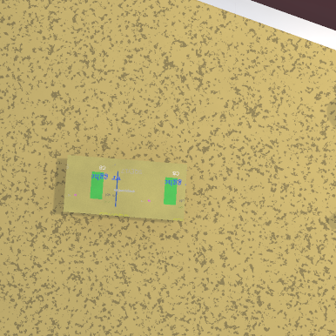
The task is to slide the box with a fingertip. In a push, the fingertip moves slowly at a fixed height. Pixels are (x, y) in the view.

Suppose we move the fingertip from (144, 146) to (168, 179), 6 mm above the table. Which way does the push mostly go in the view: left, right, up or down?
down

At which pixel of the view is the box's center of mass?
(123, 188)

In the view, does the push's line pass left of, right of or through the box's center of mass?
Right of it

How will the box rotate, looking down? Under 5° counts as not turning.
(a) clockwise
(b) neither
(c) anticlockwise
a
